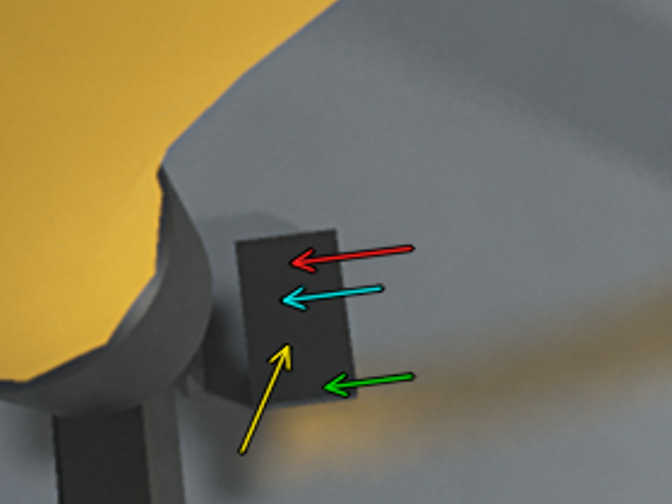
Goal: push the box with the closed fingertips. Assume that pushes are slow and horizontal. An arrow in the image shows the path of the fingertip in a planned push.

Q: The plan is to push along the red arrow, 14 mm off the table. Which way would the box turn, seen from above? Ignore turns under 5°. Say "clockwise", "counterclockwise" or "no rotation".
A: counterclockwise

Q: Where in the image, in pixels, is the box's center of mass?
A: (296, 321)

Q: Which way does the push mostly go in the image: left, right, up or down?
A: left

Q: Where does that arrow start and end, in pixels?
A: From (410, 248) to (293, 263)
